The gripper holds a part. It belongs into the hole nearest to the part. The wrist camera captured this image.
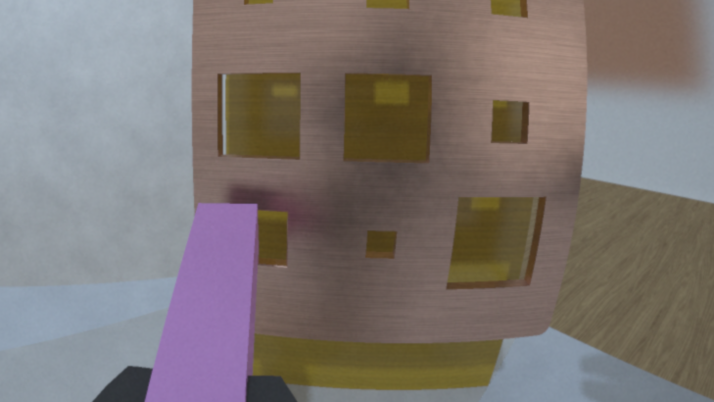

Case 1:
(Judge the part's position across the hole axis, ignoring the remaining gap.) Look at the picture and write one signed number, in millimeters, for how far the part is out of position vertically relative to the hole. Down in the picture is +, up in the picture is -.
-7.7 mm
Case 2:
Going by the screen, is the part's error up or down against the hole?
The error is up on the screen.
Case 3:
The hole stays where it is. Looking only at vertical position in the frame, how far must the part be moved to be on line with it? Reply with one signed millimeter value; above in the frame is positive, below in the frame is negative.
-7.7 mm
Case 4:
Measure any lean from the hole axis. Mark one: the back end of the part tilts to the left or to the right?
right
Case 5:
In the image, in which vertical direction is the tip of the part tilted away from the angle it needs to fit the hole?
Up
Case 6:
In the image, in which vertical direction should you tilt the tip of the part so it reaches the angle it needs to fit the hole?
Down
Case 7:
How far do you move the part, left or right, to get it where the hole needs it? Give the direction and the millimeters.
7.4 mm right
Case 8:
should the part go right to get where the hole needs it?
yes
